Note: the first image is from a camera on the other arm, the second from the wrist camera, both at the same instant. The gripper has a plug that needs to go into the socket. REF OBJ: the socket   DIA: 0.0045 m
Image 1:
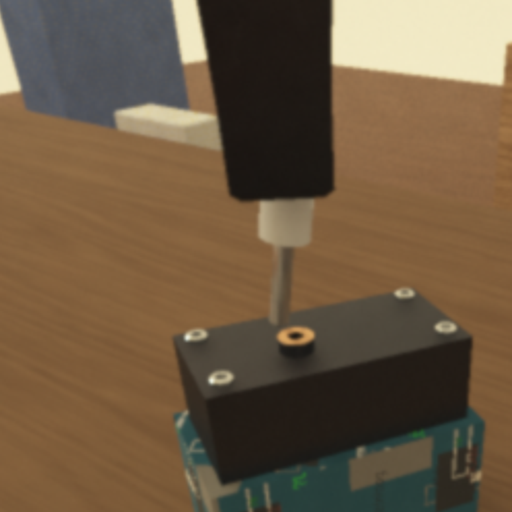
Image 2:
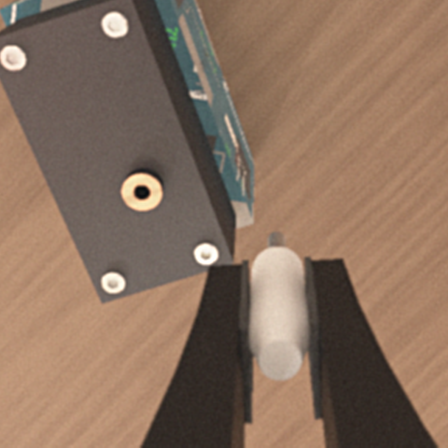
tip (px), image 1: (279, 323)
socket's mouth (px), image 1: (295, 335)
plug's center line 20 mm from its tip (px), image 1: (285, 227)
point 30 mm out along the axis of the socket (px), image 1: (284, 219)
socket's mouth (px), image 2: (141, 192)
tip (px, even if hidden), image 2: (276, 239)
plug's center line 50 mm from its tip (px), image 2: (279, 353)
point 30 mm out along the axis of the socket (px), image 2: (119, 256)
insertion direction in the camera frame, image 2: [-0.05, -0.28, 0.96]
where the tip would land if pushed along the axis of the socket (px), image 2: (274, 200)
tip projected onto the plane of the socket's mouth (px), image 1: (287, 402)
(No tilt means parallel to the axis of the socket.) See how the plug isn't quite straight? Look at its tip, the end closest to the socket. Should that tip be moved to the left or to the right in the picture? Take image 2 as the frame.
Left
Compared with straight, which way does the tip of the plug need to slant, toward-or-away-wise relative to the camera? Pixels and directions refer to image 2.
Toward the camera
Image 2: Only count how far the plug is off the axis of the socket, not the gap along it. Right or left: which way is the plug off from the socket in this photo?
It's off to the right.
